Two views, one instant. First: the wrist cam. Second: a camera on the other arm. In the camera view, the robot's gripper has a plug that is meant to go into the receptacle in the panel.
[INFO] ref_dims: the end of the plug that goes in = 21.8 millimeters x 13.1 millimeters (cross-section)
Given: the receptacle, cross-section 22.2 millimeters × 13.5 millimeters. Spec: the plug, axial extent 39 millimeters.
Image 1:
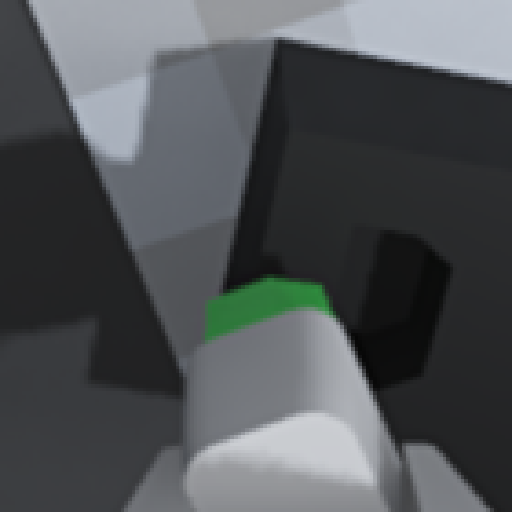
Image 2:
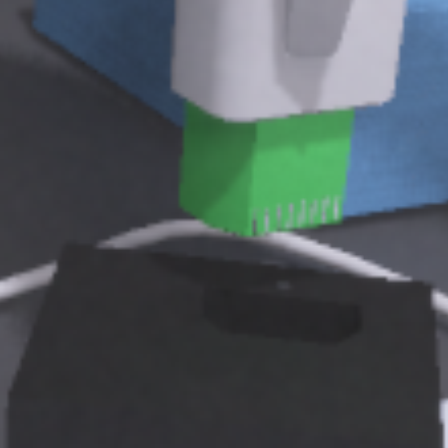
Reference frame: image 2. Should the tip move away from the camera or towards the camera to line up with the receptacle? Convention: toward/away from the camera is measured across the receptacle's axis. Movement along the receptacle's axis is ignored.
Towards

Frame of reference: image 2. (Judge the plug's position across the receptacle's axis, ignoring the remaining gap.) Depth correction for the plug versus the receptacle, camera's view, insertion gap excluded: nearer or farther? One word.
nearer

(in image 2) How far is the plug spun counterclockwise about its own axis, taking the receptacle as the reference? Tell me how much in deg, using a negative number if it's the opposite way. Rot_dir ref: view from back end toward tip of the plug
+34
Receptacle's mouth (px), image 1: [385, 313]
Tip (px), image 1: [292, 356]
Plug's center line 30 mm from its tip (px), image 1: [302, 491]
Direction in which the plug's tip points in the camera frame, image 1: [-0.01, -0.47, 0.88]
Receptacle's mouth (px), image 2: [279, 316]
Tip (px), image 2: [269, 213]
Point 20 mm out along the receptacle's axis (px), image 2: [297, 179]
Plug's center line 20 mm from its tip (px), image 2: [283, 73]
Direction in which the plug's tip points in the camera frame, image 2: [-0.04, 0.86, 0.51]
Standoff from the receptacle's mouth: 10 mm
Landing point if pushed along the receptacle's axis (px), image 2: [260, 278]
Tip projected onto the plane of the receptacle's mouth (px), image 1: [288, 320]
